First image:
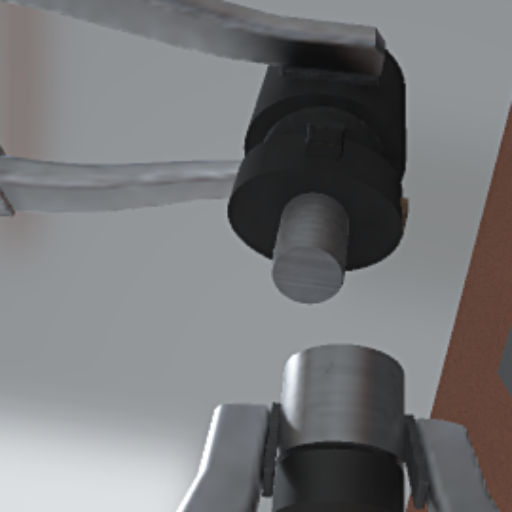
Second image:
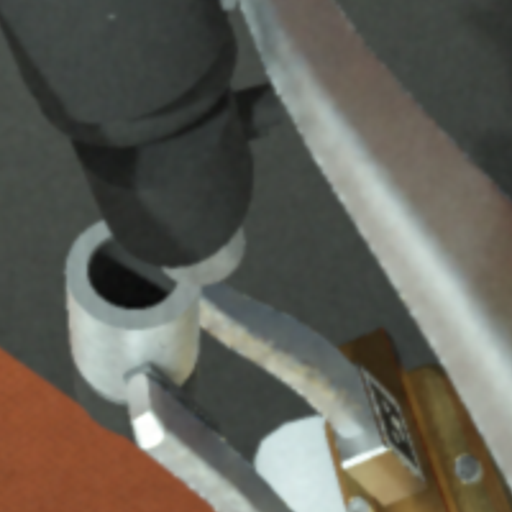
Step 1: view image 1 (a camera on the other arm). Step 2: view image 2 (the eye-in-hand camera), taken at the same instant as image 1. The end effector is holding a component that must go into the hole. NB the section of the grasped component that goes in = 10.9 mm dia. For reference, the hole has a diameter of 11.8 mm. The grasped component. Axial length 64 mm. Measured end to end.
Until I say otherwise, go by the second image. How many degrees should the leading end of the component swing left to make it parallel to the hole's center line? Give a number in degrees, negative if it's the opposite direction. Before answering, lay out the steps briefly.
Leading end at (202, 249)
30 mm back along its center line: (132, 59)
If it were straight, that would be at (208, 56)
The difference has a component of 75.3 px left
At about 9.3 px/mm, that's 75.3 / 9.3 = 8.1 mm
Its back end leans asin(8.1 / 30) = 16° that way, so its leading end points right
Answer: 16

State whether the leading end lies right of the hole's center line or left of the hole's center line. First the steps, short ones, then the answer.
Leading end at (202, 249), hole at (132, 269)
Gap along the axis ≈ 11.6 mm
Pushed straight in, it lands at (200, 311)
Its miss has a component of 67.4 px right
Scale that way ≈ 7.65 px/mm
Offset = 67.4 / 7.65 = 8.8 mm
Answer: right

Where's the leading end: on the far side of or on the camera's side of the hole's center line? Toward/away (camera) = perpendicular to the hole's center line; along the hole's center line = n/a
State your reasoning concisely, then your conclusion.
The second image: leading end at (202, 249), hole at (132, 269)
The first image: leading end at (307, 276), hole at (344, 375)
Let g be the gap along the axis, d the offset away from the second image's camera, and s the offset to the right in the second image
s ≈ 8.8 mm
In the second image it looks 2.3 mm out along the axis: 0.62 g + 0.78 d - 0.04 s = 2.3
In the first image it looks 14.3 mm out along the axis: 0.87 g + 0.01 d + 0.49 s = 14.3
Solving: g = 11.5 mm, d = -5.8 mm
Answer: camera's side
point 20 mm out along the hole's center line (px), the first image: (349, 269)
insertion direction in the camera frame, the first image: [-0.04, 0.90, -0.43]
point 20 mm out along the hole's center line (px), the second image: (130, 160)
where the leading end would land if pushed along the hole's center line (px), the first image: (301, 343)
